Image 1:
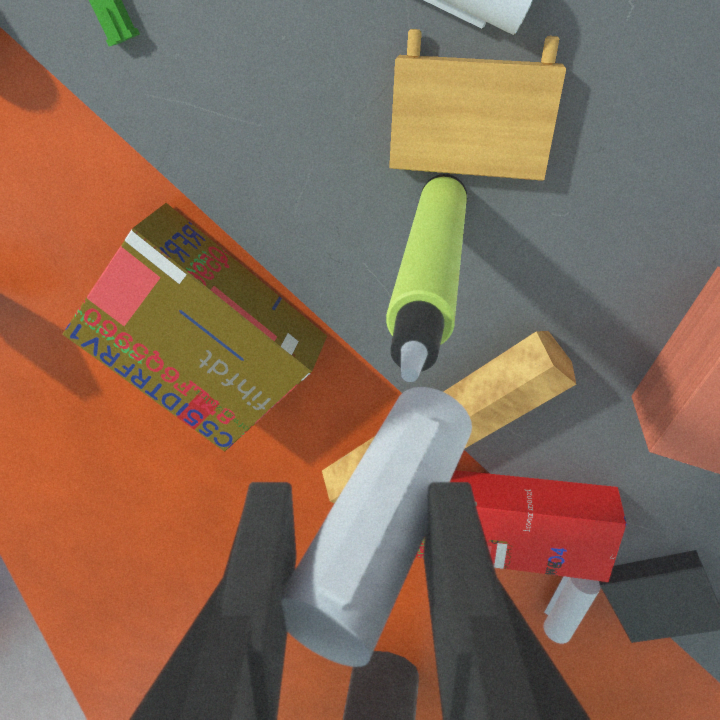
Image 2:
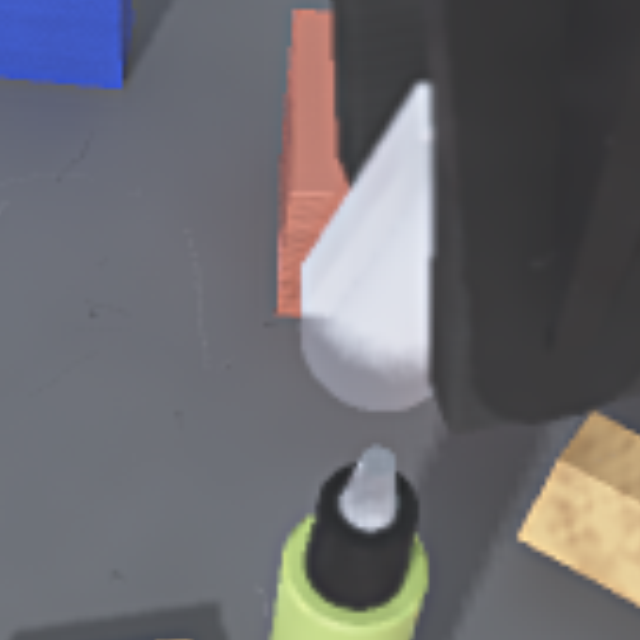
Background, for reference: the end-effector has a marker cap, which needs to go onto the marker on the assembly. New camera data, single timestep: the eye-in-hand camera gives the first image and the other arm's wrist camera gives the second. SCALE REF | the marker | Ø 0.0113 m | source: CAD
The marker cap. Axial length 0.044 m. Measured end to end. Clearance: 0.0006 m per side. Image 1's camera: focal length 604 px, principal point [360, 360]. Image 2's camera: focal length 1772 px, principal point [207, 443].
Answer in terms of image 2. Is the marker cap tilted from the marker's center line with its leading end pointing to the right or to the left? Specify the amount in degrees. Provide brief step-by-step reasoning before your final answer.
Leading end at [375, 339]
10 mm back along its center line: [408, 298]
If it were straight, that would be at [387, 273]
The difference has a component of 25.4 px to the right
At about 11.52 px/mm, that's 25.4 / 11.52 = 2.2 mm
Its rear end leans asin(2.2 / 10) = 13° that way, so its leading end points to the left
So: 13 deg left
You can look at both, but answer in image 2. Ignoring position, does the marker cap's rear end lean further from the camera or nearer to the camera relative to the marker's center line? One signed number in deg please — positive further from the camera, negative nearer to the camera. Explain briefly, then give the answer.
Leading end at [375, 339]
10 mm back along its center line: [408, 298]
If it were straight, that would be at [387, 273]
The difference has a component of 17.4 px nearer to the camera
At about 9.08 px/mm, that's 17.4 / 9.08 = 1.9 mm
Its rear end leans asin(1.9 / 10) = 11° that way, so its leading end points further from the camera
So: -11
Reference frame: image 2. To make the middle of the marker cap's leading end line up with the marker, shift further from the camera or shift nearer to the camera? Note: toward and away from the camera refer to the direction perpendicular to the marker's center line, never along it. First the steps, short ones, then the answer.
Image 2: leading end at [375, 339], marker at [378, 461]
Image 1: leading end at [433, 416], marker at [409, 375]
Let g be the gap along the axis, d the offset away from image 2's camera, and s the offset to the right in image 2
s ≈ -2.6 mm
In image 2 it looks 11.0 mm out along the axis: 0.53 g + 0.85 d + 0.01 s = 11.0
In image 1 it looks 5.7 mm across the axis (right is positive): 0.95 d - 0.3 s = 5.7
Solving: g = 12.5 mm, d = 5.2 mm
So: nearer
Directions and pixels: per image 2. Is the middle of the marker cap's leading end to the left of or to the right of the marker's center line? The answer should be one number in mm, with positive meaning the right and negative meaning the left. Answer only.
-2.6
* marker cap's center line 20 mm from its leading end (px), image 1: [390, 500]
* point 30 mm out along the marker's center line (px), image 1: [389, 481]
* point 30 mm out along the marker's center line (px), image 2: [419, 274]
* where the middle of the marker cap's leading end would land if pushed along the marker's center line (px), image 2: [360, 412]
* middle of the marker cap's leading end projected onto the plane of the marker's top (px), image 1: [438, 377]
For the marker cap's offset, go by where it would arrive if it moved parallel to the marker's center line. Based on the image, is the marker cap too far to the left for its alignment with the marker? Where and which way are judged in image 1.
No
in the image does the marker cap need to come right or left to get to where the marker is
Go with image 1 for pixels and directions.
left
